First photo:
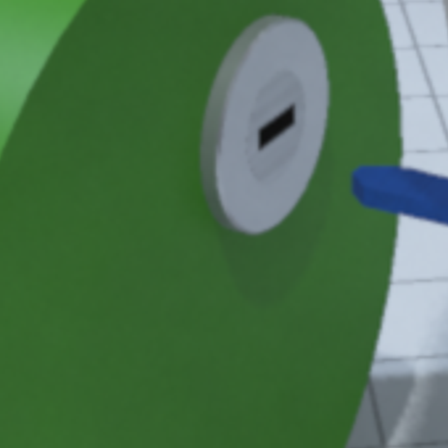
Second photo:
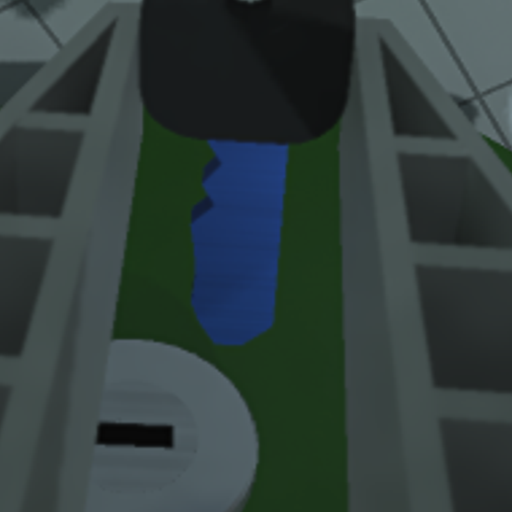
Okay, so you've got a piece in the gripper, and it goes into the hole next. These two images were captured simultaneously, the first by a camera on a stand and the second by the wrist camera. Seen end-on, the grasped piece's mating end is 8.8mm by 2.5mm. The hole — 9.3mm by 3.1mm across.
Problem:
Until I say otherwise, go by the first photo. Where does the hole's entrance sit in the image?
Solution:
(276, 127)

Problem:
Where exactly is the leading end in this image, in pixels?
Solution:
(356, 178)

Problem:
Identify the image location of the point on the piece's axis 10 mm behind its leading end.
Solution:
(431, 196)

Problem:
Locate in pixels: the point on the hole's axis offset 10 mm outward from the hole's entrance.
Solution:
(345, 141)

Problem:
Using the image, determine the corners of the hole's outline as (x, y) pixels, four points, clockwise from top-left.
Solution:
(257, 129), (294, 102), (294, 124), (258, 151)

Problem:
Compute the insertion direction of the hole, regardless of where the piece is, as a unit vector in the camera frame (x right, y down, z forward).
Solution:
[-0.92, -0.18, 0.36]

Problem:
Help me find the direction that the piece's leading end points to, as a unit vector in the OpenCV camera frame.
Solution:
[-0.93, -0.20, 0.32]

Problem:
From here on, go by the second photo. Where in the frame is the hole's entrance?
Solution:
(131, 435)

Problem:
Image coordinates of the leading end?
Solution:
(228, 335)

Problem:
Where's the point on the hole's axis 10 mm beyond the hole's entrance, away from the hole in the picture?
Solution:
(135, 372)

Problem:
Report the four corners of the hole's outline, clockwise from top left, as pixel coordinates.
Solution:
(89, 421), (173, 425), (173, 448), (87, 444)

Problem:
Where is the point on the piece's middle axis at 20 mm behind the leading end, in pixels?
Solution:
(237, 181)

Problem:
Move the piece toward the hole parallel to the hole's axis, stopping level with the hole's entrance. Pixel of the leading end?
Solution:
(216, 441)

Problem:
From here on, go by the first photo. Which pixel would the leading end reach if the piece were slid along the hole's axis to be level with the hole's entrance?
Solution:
(238, 152)

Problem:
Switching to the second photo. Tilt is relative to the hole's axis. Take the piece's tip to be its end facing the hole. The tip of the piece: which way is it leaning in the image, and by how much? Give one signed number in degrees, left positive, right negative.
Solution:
-2°

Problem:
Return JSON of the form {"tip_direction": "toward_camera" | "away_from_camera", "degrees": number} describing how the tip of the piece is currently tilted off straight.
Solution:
{"tip_direction": "toward_camera", "degrees": 2}

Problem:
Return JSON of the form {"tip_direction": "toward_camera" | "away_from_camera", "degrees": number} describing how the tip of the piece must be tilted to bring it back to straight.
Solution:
{"tip_direction": "away_from_camera", "degrees": 2}

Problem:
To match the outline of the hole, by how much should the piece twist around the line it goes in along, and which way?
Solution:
Anticlockwise, 4°.

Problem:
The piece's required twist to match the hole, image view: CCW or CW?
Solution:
CCW

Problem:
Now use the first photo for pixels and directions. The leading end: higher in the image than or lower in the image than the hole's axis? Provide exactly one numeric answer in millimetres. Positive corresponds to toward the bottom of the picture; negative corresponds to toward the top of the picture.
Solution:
4

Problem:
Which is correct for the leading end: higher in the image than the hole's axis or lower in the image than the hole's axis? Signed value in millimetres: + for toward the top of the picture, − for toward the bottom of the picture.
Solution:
-4
